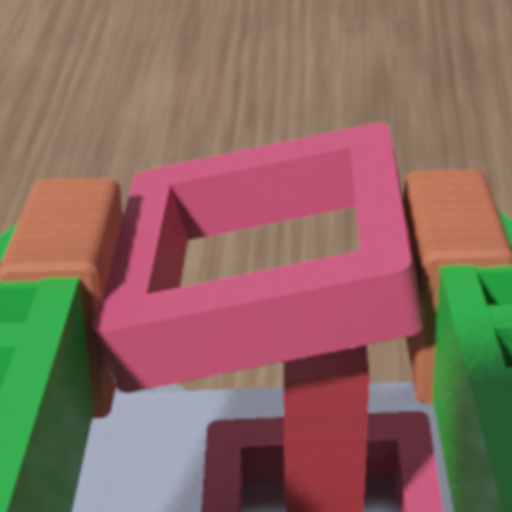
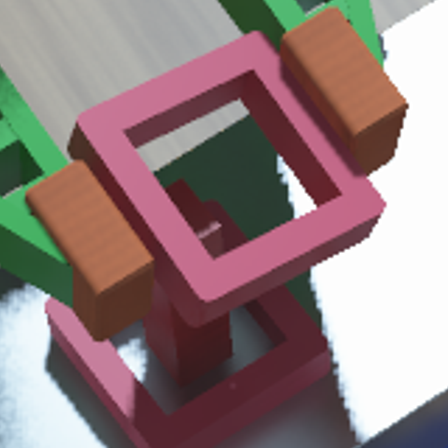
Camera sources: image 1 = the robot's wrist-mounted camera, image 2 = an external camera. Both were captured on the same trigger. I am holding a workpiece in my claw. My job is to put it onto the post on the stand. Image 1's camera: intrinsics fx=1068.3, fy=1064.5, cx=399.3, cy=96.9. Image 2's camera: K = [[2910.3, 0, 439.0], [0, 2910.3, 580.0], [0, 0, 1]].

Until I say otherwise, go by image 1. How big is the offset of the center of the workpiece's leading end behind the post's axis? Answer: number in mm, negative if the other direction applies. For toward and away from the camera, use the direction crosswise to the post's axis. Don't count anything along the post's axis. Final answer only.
+3.2
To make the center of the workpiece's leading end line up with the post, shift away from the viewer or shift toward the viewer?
Toward
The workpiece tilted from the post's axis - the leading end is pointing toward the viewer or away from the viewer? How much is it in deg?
9° toward
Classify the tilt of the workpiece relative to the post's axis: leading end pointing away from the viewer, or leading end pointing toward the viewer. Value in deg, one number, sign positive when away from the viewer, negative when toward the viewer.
-9
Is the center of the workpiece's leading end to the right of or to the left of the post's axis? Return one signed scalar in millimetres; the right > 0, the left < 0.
-4.6
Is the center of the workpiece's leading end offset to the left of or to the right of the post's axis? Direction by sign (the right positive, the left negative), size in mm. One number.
-4.6
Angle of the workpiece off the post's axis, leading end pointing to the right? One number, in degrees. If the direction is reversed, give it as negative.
+13
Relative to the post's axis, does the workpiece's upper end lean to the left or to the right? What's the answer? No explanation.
Left
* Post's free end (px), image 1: (325, 345)
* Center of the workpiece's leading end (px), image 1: (274, 274)
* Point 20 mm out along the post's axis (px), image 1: (327, 176)
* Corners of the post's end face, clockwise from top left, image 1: (282, 316), (364, 313), (369, 376), (283, 379)
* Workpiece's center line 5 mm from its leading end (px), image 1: (261, 229)
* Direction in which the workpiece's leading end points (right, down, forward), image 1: [0.18, 0.88, 0.44]
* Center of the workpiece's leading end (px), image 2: (220, 192)
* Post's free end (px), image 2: (173, 219)
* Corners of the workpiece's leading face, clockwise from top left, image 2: (61, 146), (247, 58), (374, 236), (190, 332)
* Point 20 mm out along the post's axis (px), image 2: (161, 126)
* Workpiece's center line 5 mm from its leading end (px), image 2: (230, 170)
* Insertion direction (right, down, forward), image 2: [-0.02, 0.38, 0.92]
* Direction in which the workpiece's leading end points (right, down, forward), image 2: [-0.29, 0.37, 0.88]
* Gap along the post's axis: 6.0 mm
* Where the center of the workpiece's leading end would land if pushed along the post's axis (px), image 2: (222, 219)
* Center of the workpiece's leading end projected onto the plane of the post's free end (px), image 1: (275, 321)
